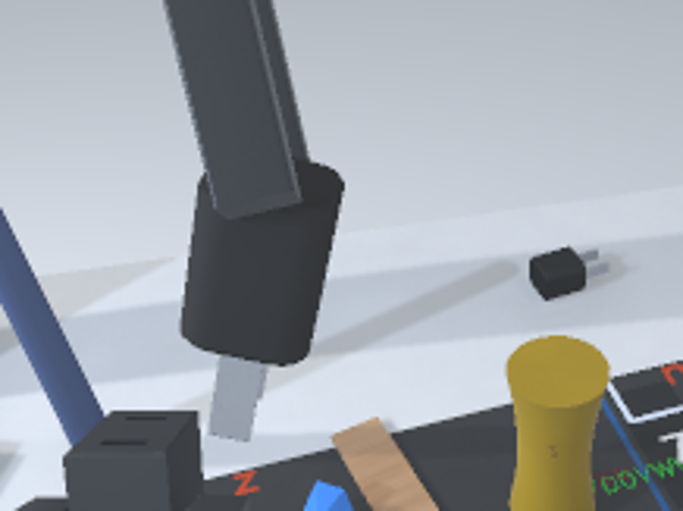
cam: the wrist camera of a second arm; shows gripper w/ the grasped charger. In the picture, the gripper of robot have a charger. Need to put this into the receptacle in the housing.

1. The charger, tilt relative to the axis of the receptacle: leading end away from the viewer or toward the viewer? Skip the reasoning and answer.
away
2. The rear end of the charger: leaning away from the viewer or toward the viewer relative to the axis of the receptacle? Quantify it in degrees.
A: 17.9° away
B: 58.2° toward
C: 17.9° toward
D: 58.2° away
C
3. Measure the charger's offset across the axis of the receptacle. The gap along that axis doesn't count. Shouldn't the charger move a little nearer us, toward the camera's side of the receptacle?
No
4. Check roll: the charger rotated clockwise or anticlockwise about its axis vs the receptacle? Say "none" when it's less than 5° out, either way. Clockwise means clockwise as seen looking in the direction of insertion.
none
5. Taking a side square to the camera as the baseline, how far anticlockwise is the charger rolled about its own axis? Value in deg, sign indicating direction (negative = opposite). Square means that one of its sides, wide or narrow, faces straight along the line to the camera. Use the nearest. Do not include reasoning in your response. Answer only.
-4.6
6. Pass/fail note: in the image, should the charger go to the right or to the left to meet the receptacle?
To the left
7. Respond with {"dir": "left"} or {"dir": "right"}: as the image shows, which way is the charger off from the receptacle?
{"dir": "right"}
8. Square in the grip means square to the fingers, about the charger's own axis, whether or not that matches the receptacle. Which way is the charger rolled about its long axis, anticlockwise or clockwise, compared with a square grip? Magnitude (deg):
anticlockwise, 7.4°
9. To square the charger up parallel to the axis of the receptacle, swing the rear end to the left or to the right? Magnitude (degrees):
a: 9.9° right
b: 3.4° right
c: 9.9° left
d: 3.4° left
c
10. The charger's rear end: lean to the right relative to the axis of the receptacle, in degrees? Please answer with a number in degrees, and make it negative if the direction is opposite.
+9.9
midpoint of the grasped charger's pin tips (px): (236,414)
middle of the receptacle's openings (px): (135,430)
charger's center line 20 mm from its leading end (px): (255,301)
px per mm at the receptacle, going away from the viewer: 1.8
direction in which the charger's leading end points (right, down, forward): [-0.24, 0.85, 0.48]
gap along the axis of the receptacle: 3 mm
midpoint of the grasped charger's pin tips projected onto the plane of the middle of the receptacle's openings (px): (237,430)
